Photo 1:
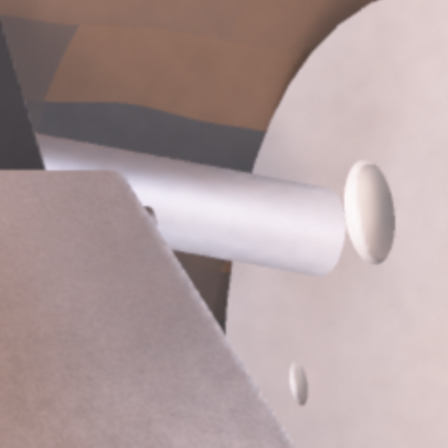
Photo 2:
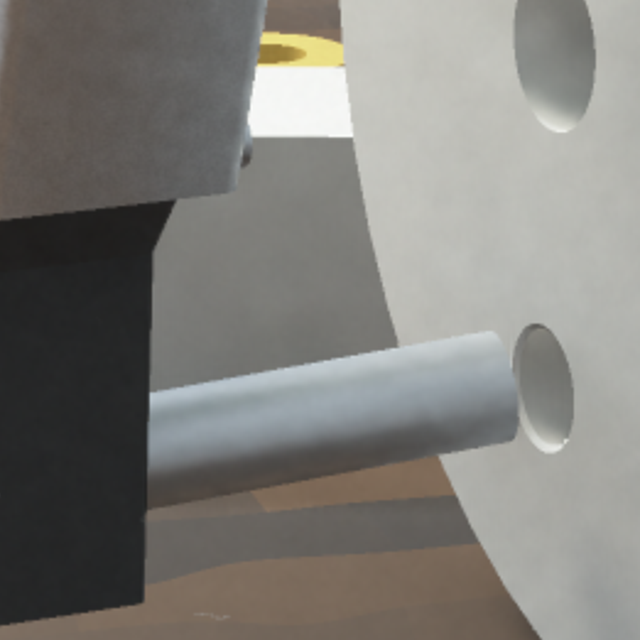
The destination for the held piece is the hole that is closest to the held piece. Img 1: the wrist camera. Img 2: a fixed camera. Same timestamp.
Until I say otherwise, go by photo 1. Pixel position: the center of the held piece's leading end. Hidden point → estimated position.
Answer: (322, 232)
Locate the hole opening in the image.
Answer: (368, 211)
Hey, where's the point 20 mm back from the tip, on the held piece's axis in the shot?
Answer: (144, 199)
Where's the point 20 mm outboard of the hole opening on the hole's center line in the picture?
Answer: (187, 211)
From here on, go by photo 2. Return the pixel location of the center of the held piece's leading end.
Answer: (499, 386)
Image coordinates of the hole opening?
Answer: (542, 388)
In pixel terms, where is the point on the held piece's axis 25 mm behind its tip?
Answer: (220, 438)
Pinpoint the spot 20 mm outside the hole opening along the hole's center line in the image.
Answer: (334, 417)
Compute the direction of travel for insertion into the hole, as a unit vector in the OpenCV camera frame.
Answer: [0.93, -0.12, 0.35]
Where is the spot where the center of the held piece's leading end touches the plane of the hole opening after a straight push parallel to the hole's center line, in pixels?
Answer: (552, 379)
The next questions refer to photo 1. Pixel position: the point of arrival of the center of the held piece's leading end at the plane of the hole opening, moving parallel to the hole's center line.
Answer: (369, 232)
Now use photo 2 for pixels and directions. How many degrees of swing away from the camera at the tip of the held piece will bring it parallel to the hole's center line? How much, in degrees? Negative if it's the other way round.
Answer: 10.2
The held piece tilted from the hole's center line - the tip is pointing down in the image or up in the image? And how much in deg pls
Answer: up, 2.5°
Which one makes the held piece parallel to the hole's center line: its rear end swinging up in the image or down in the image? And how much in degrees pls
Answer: up, 2.5°
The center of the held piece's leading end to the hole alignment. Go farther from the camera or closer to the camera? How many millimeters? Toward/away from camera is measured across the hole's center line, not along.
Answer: farther, 2.1 mm
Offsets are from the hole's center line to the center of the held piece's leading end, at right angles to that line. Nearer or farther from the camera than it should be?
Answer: nearer
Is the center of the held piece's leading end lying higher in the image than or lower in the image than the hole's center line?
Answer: higher
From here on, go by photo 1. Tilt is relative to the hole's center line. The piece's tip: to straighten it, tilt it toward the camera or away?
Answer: Toward, by 2.4°.
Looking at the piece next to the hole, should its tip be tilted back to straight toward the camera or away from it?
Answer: Its tip should be tilted back toward the camera.
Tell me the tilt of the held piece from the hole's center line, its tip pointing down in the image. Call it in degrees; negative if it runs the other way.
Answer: 10.2
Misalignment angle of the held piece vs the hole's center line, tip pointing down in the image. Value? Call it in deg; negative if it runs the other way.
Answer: 10.2
